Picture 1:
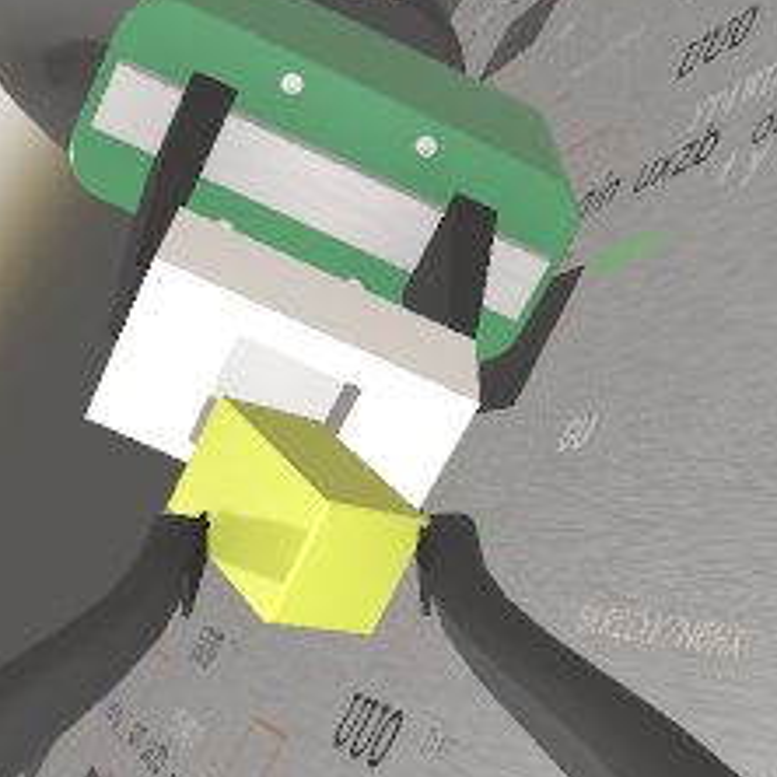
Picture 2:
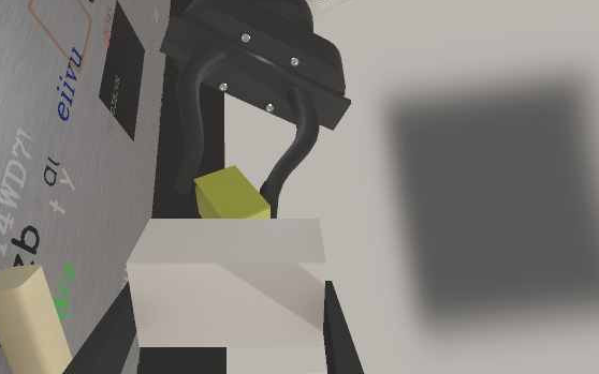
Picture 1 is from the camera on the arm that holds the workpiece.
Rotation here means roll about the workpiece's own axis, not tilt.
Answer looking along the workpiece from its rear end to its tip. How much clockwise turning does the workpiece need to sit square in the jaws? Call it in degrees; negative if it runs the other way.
-31

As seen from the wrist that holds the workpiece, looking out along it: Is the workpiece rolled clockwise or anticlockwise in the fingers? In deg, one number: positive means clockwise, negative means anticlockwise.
+31

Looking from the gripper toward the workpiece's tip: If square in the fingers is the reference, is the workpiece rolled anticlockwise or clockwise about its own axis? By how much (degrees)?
31 deg clockwise
